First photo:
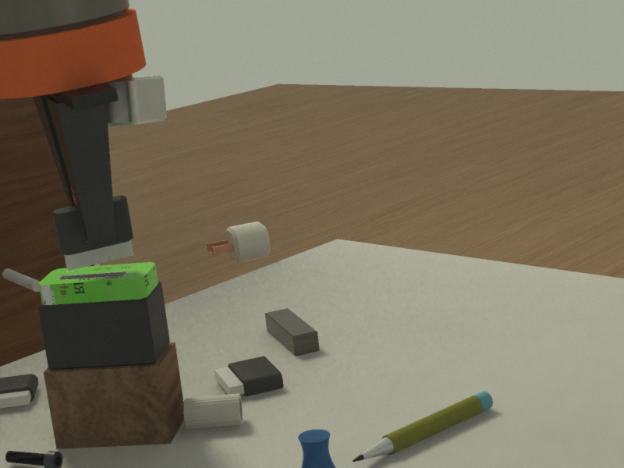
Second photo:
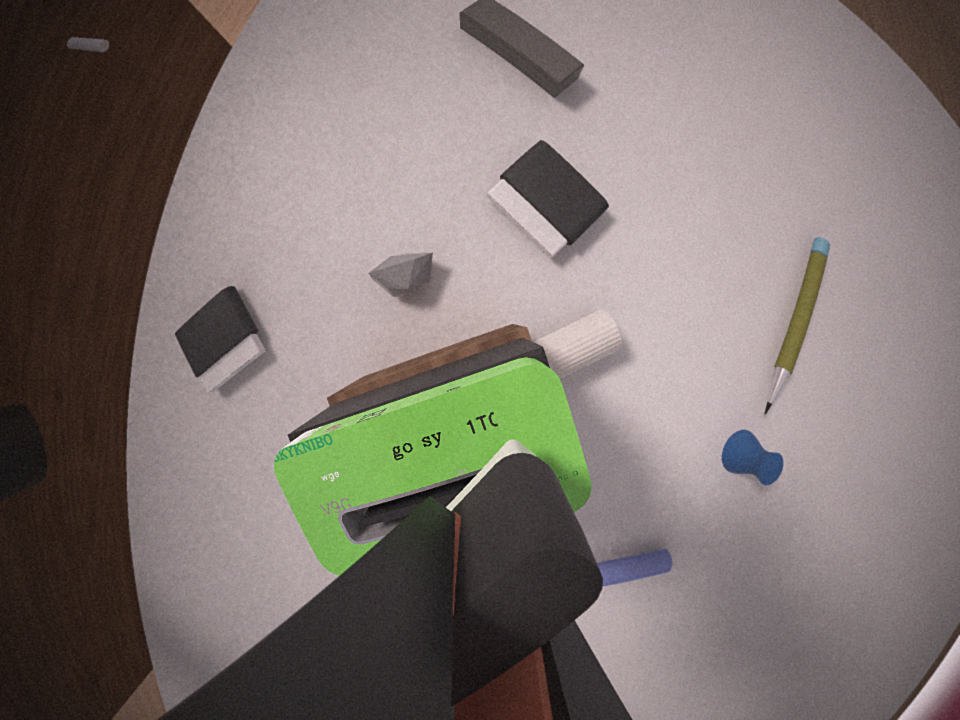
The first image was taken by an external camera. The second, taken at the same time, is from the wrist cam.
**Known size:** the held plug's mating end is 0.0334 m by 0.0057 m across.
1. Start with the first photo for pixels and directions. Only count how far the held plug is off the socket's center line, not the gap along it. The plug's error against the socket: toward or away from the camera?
Toward

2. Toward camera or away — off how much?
2.2 mm toward the camera.

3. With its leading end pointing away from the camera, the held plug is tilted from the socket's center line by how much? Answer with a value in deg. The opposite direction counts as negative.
3.6

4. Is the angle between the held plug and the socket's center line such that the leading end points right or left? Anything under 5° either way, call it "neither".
neither

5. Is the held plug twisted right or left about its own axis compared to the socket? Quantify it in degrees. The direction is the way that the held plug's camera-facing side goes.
Right, 30.8°
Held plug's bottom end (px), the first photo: (100, 261)
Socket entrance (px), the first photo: (92, 275)
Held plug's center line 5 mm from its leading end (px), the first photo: (98, 252)
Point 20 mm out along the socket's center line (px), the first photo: (86, 237)
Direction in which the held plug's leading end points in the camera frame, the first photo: [0.11, 0.94, 0.31]
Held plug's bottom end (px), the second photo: (456, 520)
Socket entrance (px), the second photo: (429, 506)
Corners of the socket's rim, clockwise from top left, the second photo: (339, 514), (515, 461), (526, 493), (353, 542)
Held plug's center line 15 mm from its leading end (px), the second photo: (455, 579)
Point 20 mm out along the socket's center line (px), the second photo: (416, 569)
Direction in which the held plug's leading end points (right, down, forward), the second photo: [-0.04, -0.17, 0.98]
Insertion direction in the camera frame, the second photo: [-0.02, -0.11, 0.99]
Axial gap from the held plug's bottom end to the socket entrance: 7.3 mm
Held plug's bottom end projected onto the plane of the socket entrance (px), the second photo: (457, 501)
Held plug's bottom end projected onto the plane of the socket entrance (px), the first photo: (102, 275)
